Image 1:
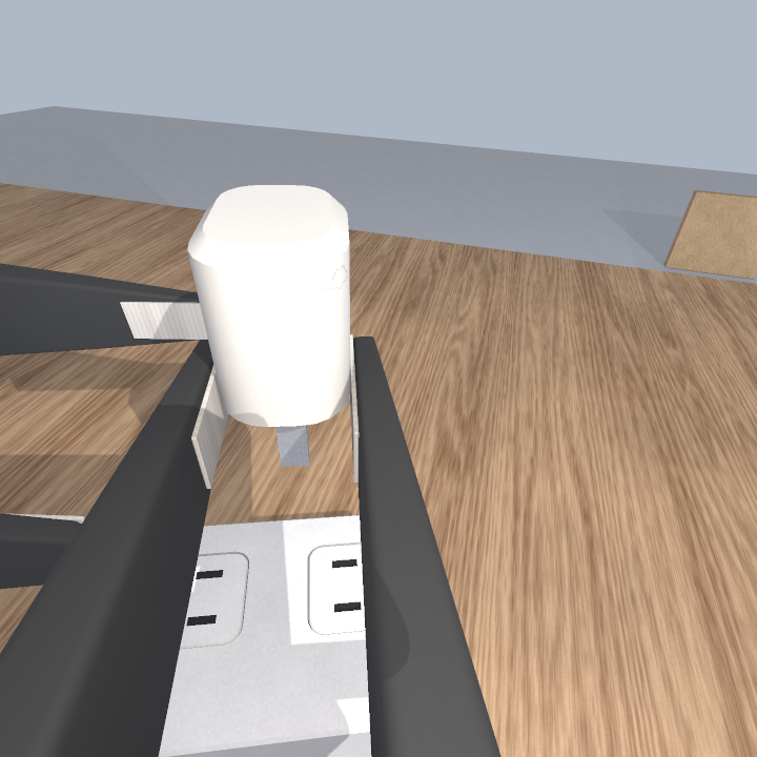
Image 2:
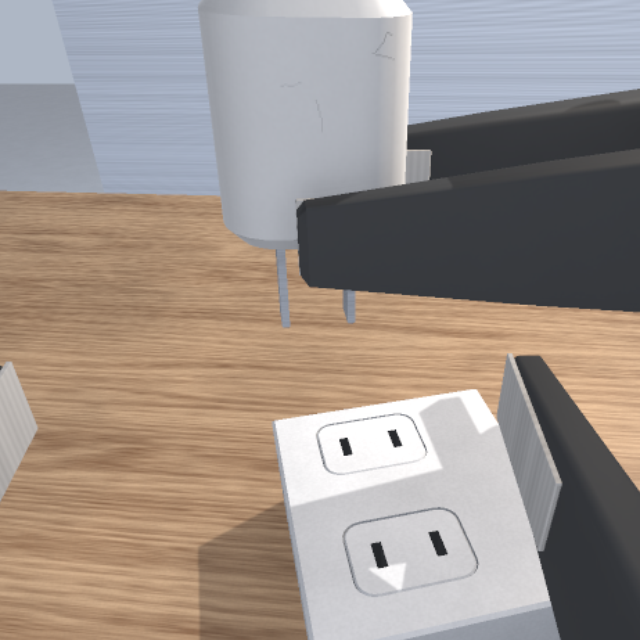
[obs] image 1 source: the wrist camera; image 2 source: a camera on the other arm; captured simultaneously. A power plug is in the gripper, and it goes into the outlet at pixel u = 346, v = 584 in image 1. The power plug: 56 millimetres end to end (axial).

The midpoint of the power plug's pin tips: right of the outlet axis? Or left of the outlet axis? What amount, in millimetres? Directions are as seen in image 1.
10.9 mm left
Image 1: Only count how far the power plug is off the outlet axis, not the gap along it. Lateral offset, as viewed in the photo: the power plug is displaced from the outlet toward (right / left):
Left
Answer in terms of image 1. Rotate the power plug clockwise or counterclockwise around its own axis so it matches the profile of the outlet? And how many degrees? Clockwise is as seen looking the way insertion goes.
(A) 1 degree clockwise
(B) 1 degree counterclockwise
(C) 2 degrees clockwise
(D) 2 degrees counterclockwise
D
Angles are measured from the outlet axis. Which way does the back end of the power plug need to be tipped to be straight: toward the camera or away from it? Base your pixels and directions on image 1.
The back end needs to be tipped away from the camera.
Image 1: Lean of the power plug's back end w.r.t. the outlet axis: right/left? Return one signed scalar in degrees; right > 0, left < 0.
-1
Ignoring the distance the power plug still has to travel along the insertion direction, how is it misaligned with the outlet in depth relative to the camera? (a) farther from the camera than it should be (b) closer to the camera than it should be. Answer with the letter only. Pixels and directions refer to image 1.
a
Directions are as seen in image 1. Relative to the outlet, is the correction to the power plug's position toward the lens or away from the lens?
Toward the lens
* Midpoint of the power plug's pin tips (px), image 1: (297, 444)
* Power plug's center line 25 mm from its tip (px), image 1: (288, 360)
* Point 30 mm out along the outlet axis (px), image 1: (346, 514)
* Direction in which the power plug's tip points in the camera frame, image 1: [-0.03, 0.77, 0.63]
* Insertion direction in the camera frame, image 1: [-0.04, 0.80, 0.59]
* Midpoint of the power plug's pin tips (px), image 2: (317, 318)
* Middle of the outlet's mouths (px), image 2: (370, 442)
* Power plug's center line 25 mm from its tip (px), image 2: (312, 193)
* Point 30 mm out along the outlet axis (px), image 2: (365, 338)
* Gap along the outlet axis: 42.4 mm
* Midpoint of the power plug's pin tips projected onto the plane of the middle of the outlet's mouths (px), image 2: (332, 478)
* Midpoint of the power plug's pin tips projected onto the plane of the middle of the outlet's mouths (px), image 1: (305, 550)
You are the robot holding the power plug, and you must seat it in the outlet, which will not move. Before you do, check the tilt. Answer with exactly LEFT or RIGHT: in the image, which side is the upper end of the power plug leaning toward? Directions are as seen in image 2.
RIGHT
